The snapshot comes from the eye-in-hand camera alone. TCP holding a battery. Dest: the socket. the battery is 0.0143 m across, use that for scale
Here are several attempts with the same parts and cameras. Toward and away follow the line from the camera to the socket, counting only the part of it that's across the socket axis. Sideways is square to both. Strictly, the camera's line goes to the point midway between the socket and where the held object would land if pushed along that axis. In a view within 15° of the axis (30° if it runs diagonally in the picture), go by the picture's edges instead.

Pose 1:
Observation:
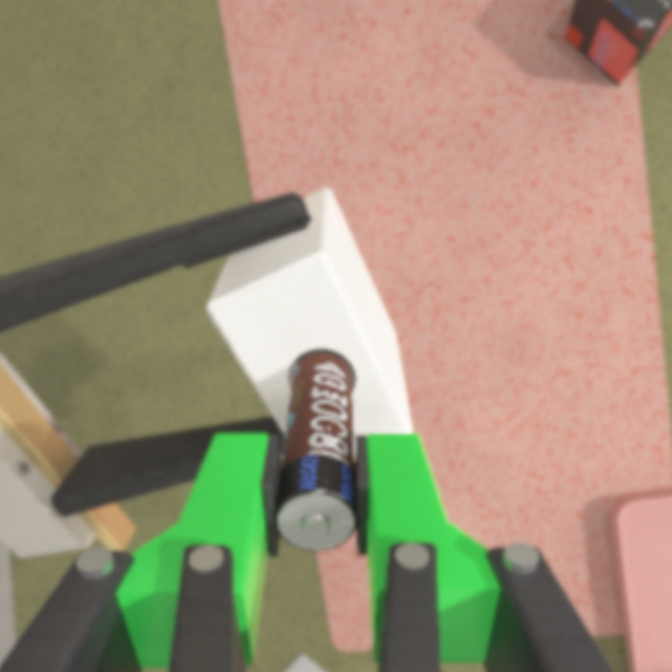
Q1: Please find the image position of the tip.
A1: (322, 379)
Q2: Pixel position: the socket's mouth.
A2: (322, 379)

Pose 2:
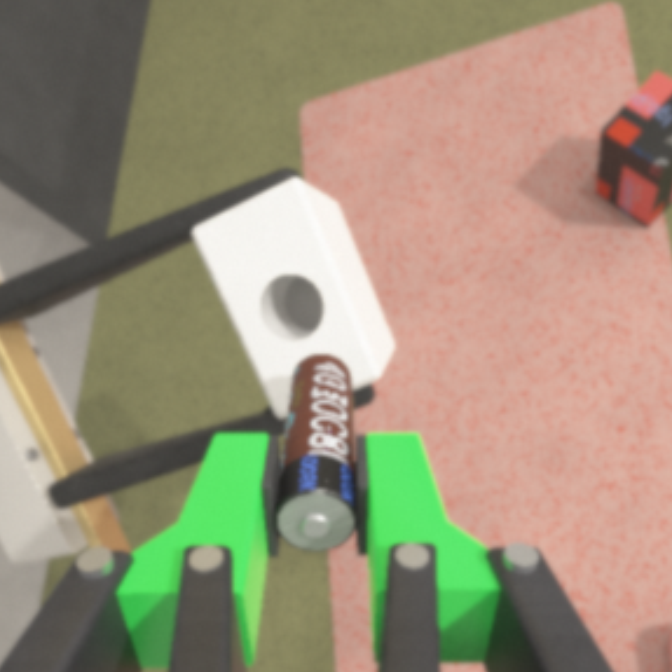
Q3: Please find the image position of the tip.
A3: (322, 379)
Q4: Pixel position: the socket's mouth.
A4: (291, 307)

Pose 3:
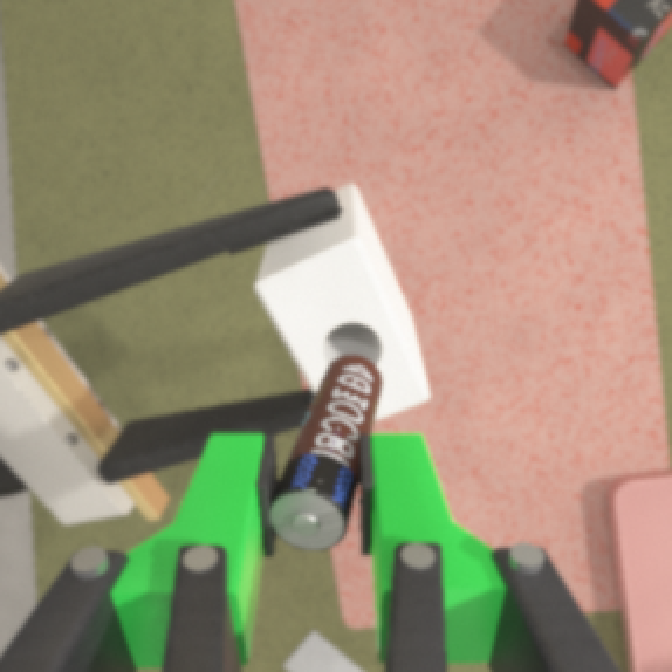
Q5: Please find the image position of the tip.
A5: (353, 380)
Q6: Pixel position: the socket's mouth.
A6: (352, 350)

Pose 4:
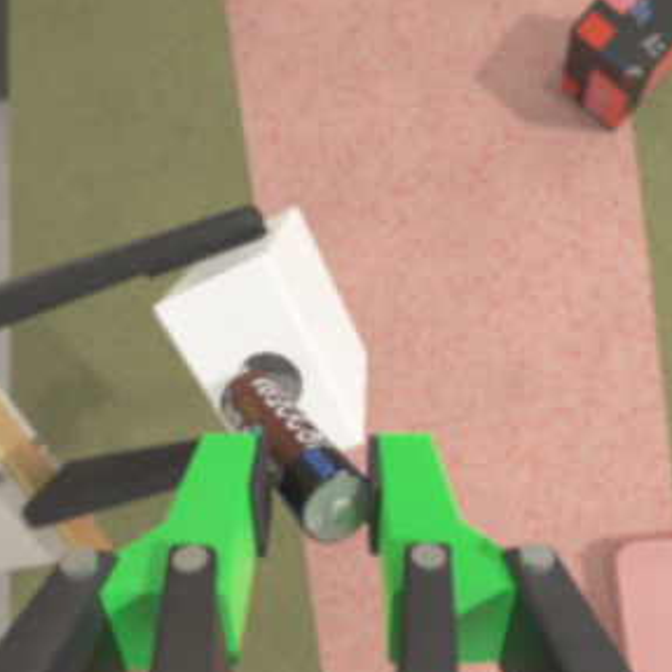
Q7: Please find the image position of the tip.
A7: (249, 399)
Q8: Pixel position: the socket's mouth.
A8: (269, 383)

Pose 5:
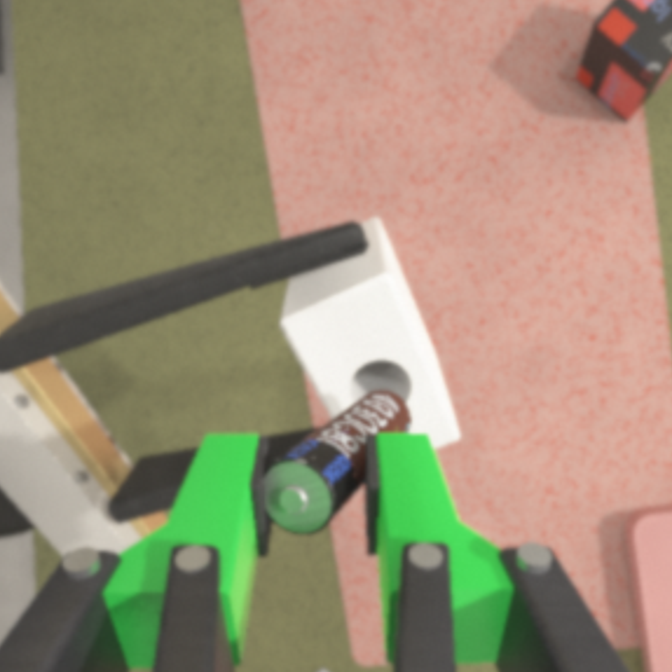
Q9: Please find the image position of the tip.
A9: (383, 417)
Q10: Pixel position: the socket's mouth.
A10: (380, 388)

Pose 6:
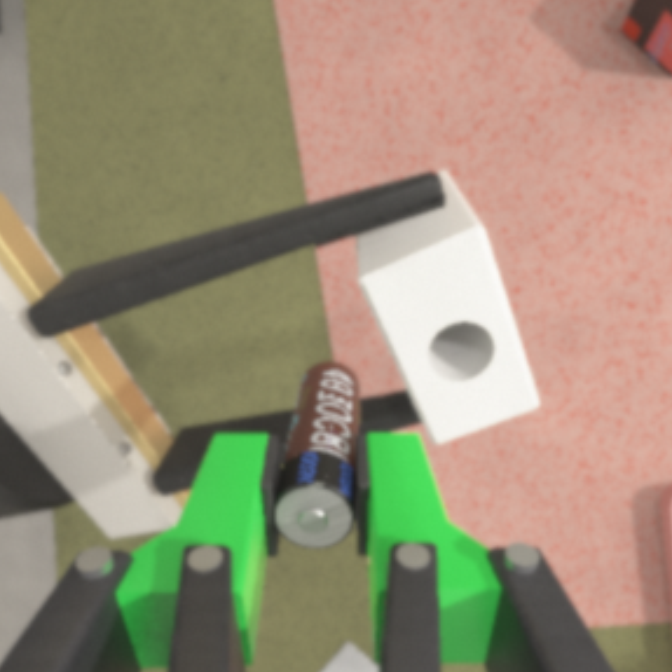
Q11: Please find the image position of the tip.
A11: (330, 387)
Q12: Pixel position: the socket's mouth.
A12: (461, 352)

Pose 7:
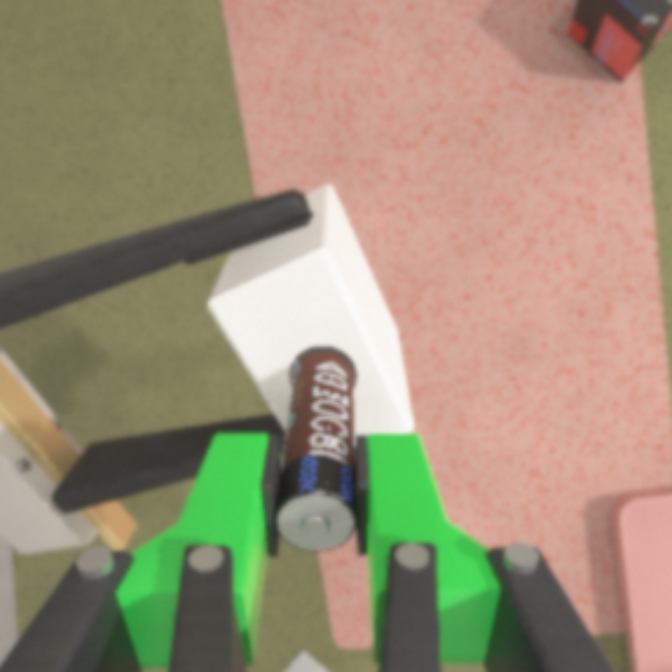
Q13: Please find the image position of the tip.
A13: (323, 378)
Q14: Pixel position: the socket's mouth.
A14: (323, 376)

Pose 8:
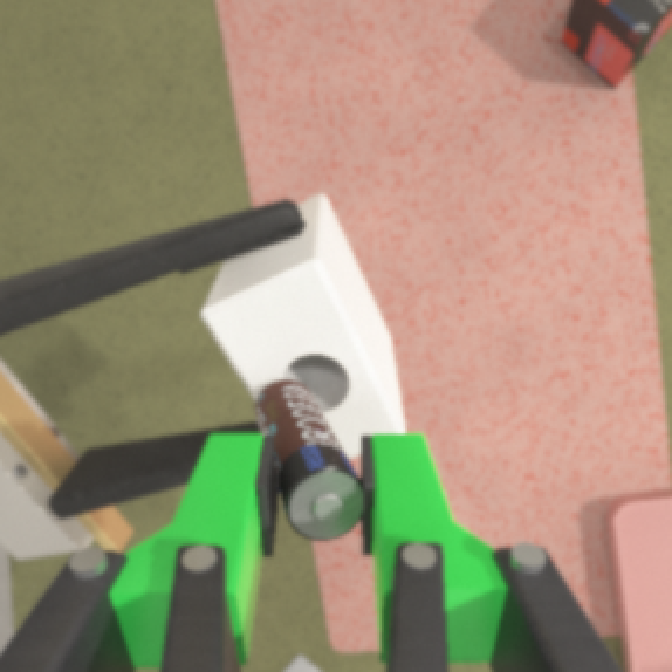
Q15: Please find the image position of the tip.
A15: (284, 406)
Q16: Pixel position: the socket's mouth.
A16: (316, 384)
